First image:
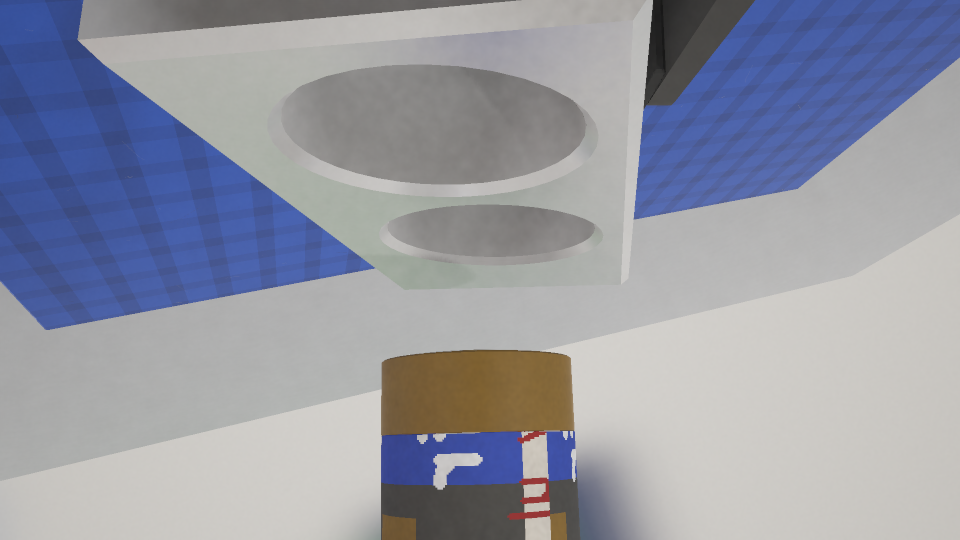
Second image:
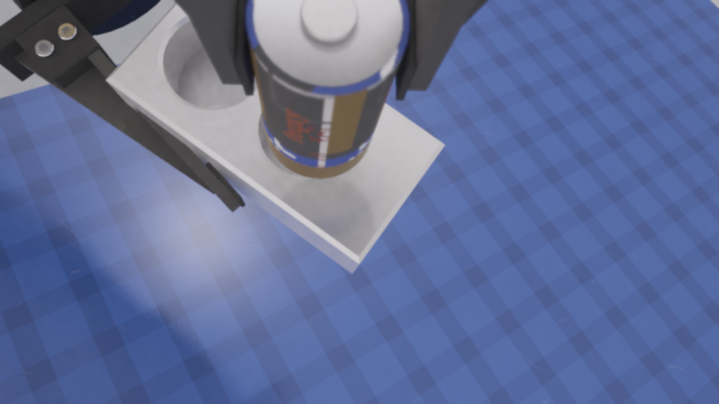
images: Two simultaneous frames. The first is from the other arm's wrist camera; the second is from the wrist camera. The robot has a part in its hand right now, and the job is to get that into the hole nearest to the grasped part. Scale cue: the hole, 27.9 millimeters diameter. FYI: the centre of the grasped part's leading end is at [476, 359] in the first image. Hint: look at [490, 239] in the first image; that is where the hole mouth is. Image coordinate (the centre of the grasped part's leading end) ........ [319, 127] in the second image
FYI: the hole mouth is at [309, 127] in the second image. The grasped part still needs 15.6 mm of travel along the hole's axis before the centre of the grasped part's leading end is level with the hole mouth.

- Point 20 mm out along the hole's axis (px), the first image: [489, 388]
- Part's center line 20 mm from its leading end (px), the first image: [479, 510]
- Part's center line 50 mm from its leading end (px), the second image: [329, 17]
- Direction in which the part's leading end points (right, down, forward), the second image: [-0.10, 0.22, 0.97]
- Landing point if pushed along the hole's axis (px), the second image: [319, 146]
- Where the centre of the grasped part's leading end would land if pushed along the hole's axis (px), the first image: [477, 250]
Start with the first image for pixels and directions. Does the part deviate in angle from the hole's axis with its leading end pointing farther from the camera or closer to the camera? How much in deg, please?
Closer, 1°
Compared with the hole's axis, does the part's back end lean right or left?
Right
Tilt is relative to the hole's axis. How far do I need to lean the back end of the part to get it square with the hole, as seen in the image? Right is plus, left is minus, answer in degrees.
-2°
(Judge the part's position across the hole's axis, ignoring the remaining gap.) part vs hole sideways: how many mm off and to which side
1.8 mm, left
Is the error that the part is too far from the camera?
Yes
